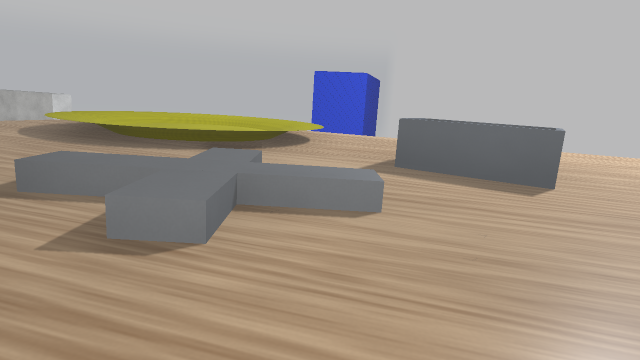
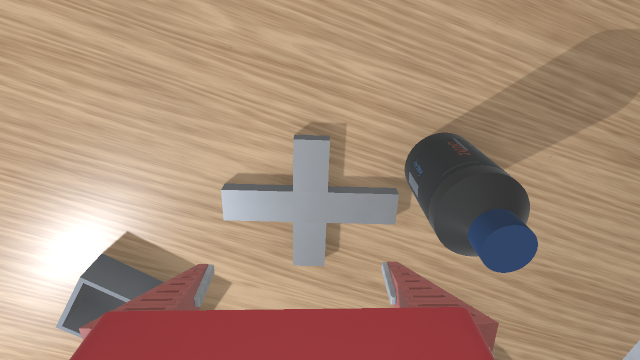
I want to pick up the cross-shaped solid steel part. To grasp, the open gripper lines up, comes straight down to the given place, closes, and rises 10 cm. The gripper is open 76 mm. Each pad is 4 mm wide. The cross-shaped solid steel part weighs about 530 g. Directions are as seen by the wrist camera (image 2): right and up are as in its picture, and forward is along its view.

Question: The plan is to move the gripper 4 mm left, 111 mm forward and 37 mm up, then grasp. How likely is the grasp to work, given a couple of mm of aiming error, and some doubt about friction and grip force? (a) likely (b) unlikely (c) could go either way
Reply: c

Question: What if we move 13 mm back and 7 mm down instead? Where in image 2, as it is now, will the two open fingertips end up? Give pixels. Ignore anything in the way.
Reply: [205, 292] and [386, 290]

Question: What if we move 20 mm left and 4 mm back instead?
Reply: [166, 269] and [337, 267]

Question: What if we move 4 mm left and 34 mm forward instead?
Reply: [223, 253] and [363, 251]

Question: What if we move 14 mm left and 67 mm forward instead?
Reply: [221, 243] and [342, 241]

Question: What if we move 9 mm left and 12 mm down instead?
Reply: [195, 293] and [362, 290]

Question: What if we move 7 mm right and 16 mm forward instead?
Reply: [236, 259] and [389, 258]

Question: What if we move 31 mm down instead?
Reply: [214, 336] and [381, 334]

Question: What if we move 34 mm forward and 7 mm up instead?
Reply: [231, 240] and [371, 238]
